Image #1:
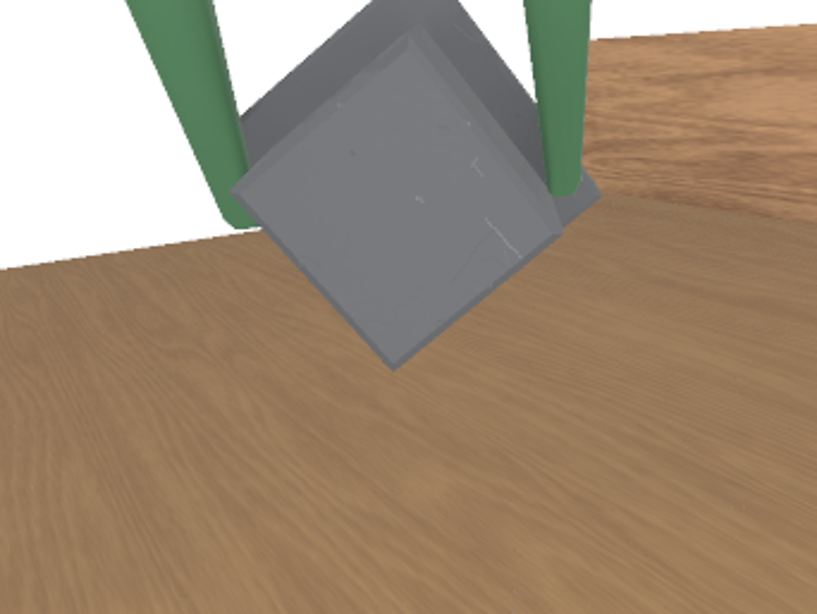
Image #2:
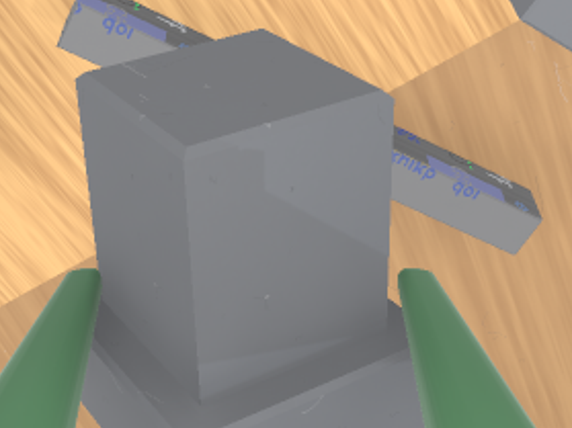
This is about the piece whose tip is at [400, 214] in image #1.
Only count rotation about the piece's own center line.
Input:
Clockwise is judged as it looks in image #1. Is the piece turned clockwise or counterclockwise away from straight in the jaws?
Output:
counterclockwise

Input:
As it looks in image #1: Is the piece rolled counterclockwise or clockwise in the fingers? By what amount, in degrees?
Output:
32 deg counterclockwise
